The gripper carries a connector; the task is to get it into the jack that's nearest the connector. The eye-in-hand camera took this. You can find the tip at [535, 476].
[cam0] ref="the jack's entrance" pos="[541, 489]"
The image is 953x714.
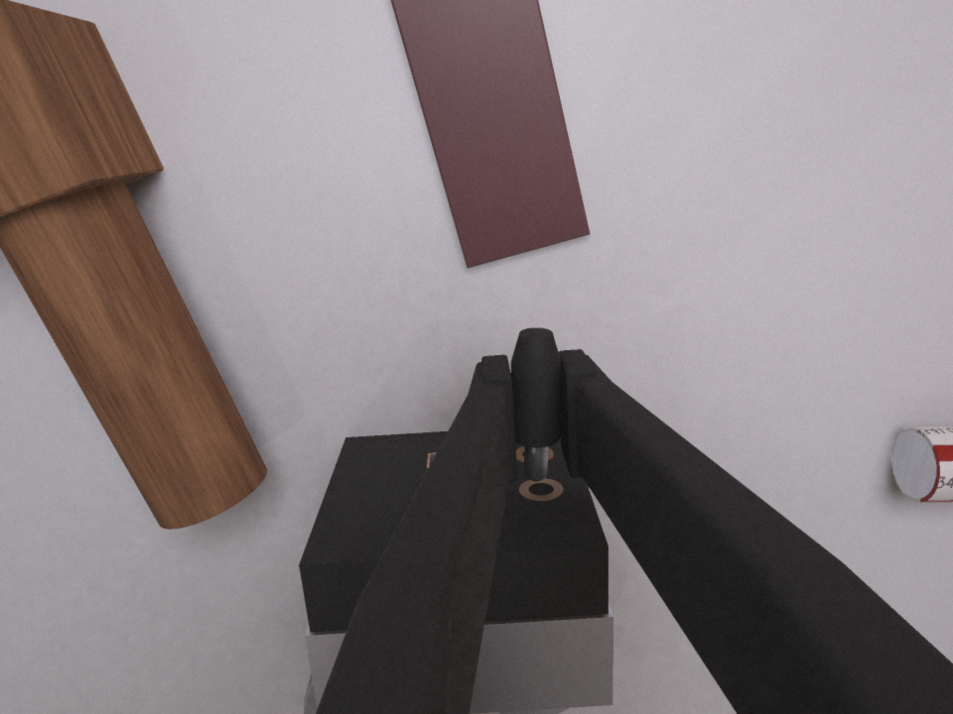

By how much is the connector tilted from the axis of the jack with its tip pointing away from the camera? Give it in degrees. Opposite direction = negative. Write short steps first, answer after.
If it were straight, the connector would be seen about 61° from end-on
It's seen about 58° from end-on
Its tail end leans 61 - 58 = 3° toward the camera, so its tip points away from the camera
Final answer: 3
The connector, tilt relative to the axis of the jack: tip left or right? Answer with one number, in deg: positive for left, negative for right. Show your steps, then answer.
Tip at [535, 476]
30 mm back along its center line: [535, 359]
If it were straight, that would be at [531, 357]
The difference has a component of 4.2 px right
At about 4.51 px/mm, that's 4.2 / 4.51 = 0.9 mm
Its tail end leans asin(0.9 / 30) = 2° that way, so its tip points left
Final answer: 2
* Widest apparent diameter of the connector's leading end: 16 px
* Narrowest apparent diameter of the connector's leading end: 9 px
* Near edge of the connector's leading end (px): [535, 481]
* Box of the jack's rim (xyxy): [528, 483, 553, 495]
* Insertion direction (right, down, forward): [0.06, 0.94, 0.33]
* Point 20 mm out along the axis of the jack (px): [538, 412]
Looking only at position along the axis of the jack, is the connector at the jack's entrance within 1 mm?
No
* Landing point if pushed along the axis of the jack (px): [536, 489]
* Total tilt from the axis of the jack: 3 degrees
